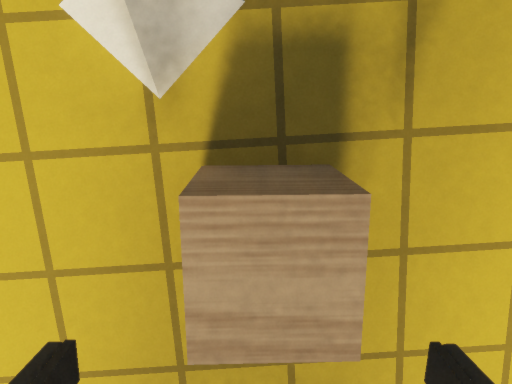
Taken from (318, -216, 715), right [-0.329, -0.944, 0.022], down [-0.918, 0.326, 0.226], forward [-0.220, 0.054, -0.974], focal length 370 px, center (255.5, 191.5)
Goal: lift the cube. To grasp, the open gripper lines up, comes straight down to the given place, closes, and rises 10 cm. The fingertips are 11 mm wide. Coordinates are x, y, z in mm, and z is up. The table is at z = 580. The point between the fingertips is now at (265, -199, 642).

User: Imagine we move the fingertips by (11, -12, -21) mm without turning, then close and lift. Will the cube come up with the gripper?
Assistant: Yes
